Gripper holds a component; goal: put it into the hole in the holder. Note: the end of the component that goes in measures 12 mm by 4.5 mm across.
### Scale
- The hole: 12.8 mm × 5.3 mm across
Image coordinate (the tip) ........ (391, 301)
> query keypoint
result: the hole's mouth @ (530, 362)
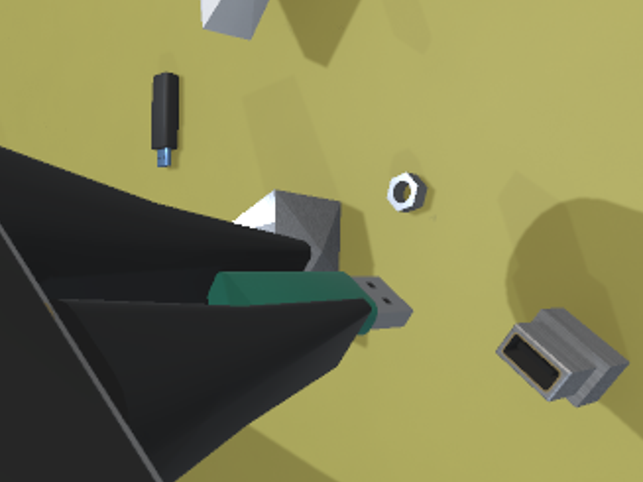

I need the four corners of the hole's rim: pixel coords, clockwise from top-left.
(515, 333), (561, 373), (546, 392), (502, 351)
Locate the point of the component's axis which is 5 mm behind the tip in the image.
(375, 301)
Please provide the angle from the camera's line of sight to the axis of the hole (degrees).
27.5 degrees
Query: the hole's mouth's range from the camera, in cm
14.9 cm
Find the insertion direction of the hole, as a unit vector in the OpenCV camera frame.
[0.70, -0.01, 0.72]
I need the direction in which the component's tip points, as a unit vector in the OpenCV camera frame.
[0.71, -0.02, 0.71]
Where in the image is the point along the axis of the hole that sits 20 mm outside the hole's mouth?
(480, 370)
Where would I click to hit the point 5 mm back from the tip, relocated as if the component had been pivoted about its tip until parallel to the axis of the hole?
(376, 301)
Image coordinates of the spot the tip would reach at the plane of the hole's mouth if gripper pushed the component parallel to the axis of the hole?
(445, 299)
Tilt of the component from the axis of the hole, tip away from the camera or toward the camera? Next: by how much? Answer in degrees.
toward, 0.8 degrees
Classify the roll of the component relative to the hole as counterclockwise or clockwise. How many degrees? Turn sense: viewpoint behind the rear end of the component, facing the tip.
0.0 degrees
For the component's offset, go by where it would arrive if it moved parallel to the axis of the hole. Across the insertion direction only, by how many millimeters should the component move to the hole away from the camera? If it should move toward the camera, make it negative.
-19 mm
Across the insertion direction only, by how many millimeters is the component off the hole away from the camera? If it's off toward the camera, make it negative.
+19 mm
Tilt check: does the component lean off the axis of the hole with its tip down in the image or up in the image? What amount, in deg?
up, 0.7 degrees
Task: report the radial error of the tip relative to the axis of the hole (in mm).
25 mm
